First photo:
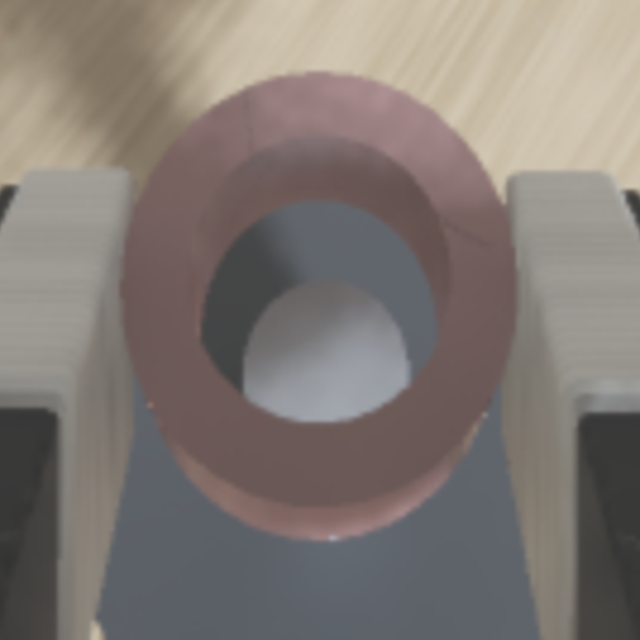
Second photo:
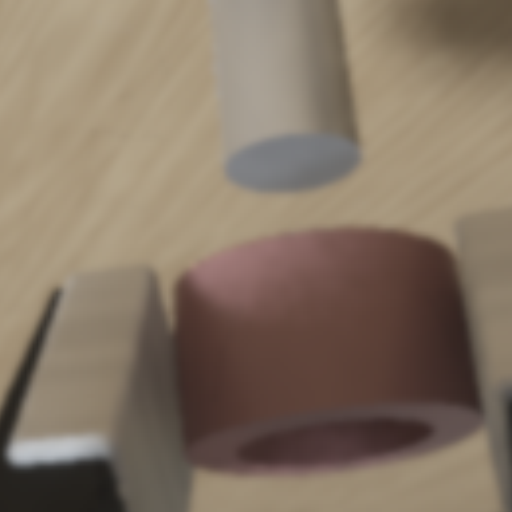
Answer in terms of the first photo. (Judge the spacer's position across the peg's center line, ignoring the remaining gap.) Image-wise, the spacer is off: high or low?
High
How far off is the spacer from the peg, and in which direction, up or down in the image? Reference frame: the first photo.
0.8 mm up
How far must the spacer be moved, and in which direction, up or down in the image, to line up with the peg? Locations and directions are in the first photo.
0.8 mm down
